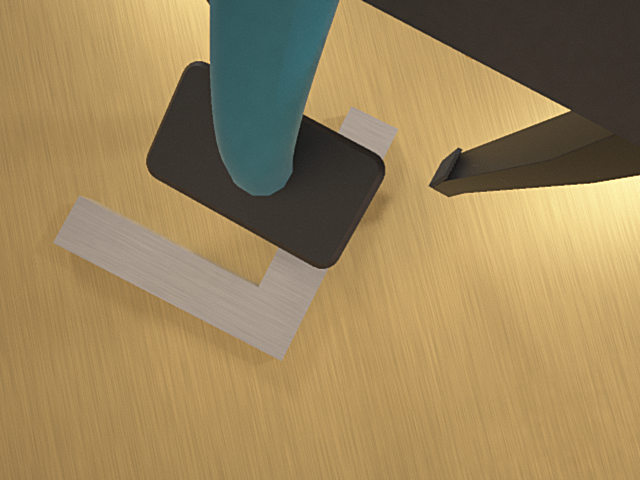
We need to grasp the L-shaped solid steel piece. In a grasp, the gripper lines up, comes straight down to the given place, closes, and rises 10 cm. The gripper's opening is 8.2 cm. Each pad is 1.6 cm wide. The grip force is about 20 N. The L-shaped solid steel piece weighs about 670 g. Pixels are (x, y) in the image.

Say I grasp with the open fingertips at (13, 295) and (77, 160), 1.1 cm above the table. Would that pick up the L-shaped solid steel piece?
No.
